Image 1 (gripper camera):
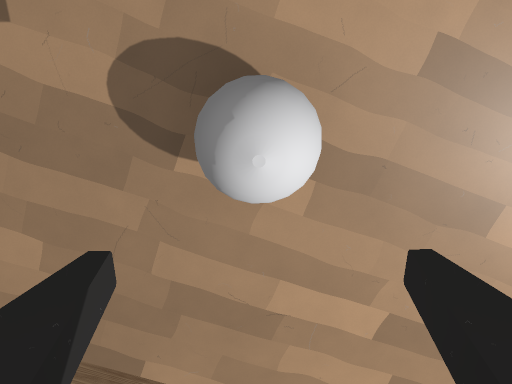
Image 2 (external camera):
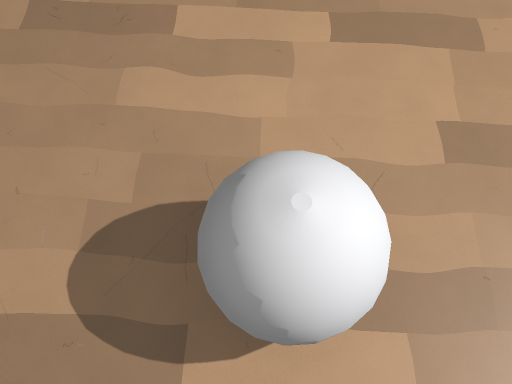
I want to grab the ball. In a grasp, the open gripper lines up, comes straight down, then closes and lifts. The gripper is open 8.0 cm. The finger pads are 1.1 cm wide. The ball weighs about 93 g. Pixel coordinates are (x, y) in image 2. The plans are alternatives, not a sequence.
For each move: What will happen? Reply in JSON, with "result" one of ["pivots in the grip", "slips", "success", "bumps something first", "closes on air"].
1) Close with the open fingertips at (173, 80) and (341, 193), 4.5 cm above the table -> {"result": "bumps something first"}
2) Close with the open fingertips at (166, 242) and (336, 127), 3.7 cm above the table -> {"result": "slips"}
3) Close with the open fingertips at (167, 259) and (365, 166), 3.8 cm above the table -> {"result": "success"}
